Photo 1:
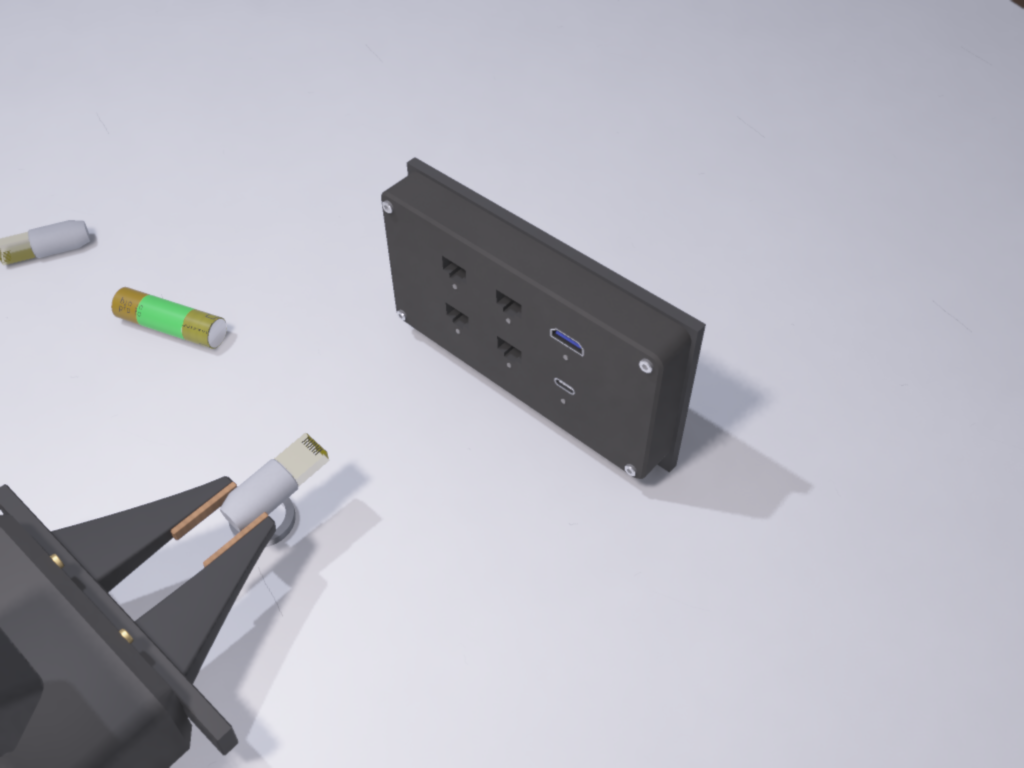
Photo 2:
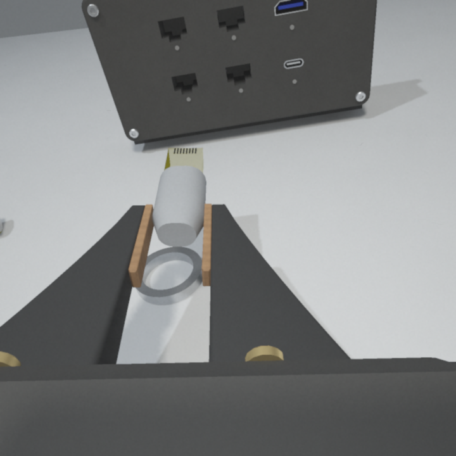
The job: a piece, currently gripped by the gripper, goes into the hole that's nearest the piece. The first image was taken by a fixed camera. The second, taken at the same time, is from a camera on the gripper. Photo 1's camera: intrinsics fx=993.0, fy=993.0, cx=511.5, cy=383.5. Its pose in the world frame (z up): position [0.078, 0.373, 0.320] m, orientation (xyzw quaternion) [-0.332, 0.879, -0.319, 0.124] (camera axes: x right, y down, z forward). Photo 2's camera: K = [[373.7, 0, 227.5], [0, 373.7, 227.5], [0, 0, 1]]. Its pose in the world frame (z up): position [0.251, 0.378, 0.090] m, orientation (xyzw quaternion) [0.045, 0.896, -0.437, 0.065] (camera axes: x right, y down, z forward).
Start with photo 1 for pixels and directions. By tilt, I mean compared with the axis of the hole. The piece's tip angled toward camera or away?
toward
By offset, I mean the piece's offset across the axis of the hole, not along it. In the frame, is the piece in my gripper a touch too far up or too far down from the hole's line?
down
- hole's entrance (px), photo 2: (184, 82)
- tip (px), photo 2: (186, 156)
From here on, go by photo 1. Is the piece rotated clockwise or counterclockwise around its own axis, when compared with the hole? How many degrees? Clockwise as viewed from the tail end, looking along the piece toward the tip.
clockwise, 9.0°
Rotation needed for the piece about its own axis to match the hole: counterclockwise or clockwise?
counterclockwise
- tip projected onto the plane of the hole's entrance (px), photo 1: (467, 326)
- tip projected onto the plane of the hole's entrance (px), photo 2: (196, 84)
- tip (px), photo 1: (317, 446)
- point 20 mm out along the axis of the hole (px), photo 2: (181, 95)
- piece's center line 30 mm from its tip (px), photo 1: (252, 501)
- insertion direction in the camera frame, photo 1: [0.66, -0.58, 0.48]
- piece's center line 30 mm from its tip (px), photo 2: (179, 211)
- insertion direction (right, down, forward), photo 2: [-0.02, -0.61, 0.79]
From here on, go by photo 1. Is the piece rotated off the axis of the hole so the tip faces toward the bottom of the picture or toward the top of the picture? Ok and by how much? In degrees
up, 1.5°
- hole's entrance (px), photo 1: (457, 316)
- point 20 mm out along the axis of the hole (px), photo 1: (421, 344)
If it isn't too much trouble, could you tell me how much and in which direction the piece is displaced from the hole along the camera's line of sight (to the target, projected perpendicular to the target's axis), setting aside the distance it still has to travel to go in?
1.2 mm toward the camera
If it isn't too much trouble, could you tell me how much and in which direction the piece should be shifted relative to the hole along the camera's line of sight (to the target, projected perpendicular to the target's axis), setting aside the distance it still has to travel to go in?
1.2 mm away from the camera
